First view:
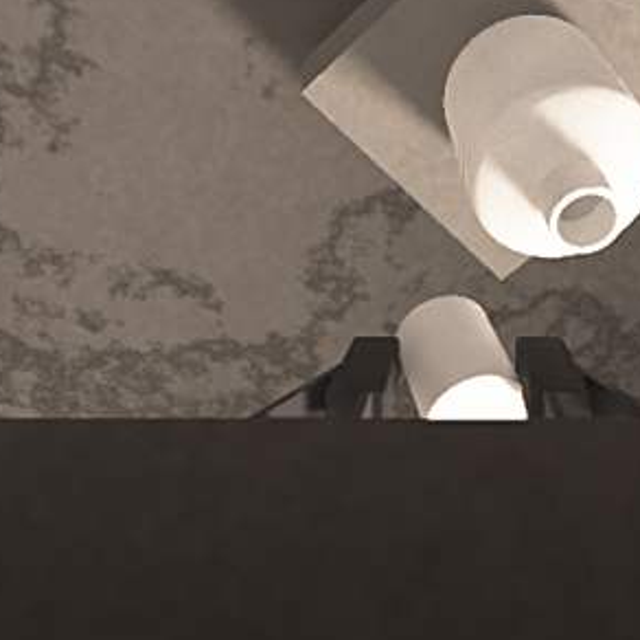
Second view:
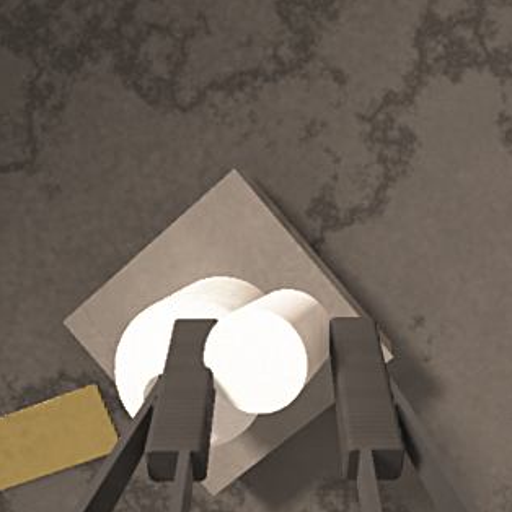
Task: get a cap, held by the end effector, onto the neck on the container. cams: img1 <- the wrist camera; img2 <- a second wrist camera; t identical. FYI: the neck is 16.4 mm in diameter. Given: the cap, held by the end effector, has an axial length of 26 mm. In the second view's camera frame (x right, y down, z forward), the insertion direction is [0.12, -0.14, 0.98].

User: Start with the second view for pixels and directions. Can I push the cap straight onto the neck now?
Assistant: No. Swing the cap's back end 9 degrees to the right, pivoting on its leading end. Move the cap 32.4 mm to the left and 20.0 mm toward the bottom of the picture. Then push it straight on.
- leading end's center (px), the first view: (441, 334)
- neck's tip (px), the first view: (586, 221)
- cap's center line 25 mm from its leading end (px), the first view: (477, 414)
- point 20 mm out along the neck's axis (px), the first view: (613, 274)
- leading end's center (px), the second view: (289, 333)
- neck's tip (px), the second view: (168, 398)
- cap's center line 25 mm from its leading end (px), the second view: (255, 360)
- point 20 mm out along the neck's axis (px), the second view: (141, 427)
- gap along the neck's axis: 9.2 mm
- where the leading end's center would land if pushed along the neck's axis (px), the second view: (294, 325)
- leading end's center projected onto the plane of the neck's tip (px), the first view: (436, 308)
